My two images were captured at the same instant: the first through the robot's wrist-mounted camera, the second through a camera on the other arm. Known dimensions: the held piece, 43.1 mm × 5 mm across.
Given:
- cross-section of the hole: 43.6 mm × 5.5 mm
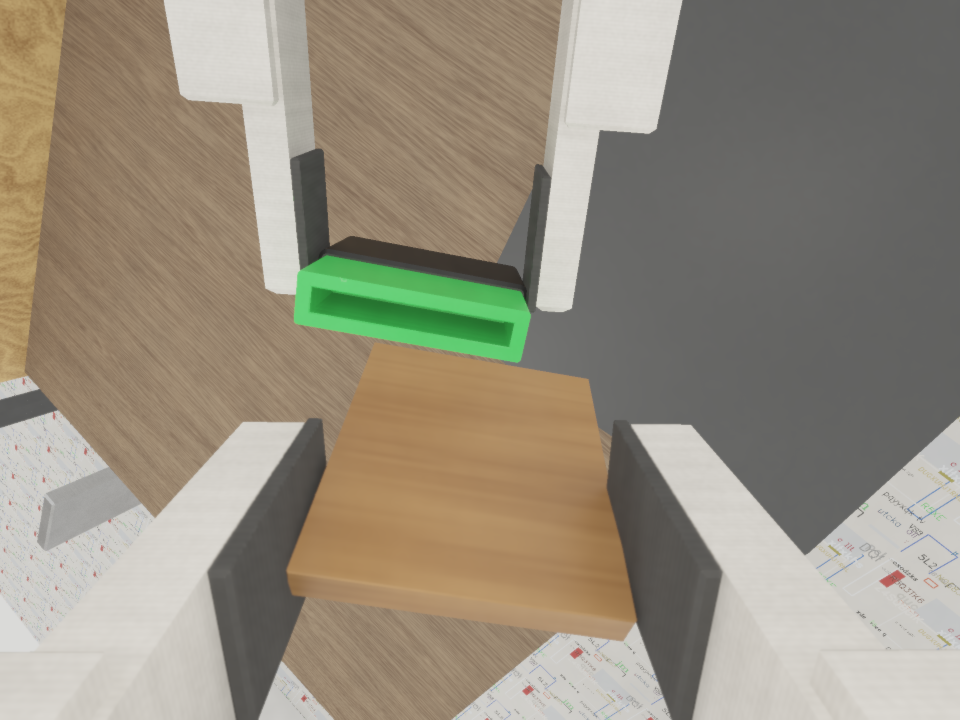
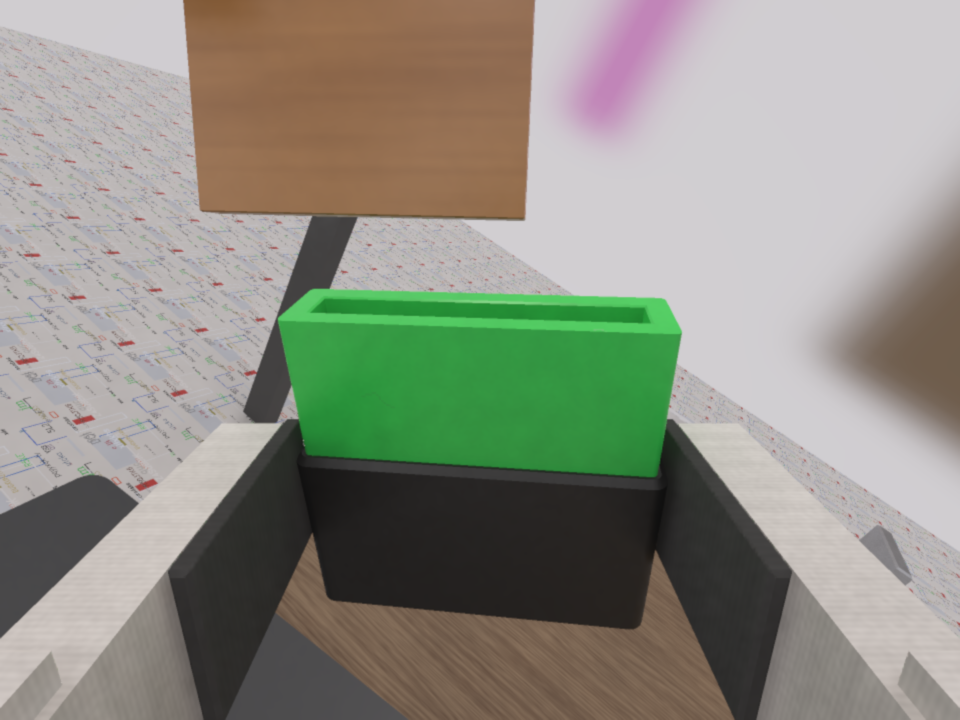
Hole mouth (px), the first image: (412, 318)
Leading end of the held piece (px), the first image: (480, 370)
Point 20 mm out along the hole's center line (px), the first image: (400, 346)
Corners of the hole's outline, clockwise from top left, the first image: (311, 287), (514, 323), (509, 347), (309, 312)
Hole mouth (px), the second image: (476, 308)
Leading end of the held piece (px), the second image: (363, 216)
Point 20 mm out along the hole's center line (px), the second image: (472, 144)
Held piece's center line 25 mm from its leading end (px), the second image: (359, 7)
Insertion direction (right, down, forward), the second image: [0.02, 0.89, 0.46]
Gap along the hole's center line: 10.6 mm
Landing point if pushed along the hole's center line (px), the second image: (372, 291)
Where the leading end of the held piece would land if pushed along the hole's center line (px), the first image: (479, 353)
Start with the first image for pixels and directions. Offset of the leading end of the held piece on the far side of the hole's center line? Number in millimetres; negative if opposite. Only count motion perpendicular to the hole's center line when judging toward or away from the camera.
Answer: 5.7
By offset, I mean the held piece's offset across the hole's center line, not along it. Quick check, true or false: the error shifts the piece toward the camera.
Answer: False
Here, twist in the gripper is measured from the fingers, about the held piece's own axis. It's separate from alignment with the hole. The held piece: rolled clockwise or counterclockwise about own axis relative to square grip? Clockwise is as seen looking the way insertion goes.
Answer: Clockwise
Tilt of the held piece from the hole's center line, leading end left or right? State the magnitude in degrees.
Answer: Right, 1°
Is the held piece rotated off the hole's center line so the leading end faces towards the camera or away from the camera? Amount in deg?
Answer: Towards, 16°
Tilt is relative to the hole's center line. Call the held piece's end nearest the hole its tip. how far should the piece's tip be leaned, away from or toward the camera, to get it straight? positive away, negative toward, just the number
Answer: +16°
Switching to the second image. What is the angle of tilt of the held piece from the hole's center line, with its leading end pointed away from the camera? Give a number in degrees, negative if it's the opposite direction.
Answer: -15
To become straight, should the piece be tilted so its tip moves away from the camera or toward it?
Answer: It should be tilted so its tip moves away from the camera.
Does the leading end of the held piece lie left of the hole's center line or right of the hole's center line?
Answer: Left
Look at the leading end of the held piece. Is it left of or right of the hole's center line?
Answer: Left
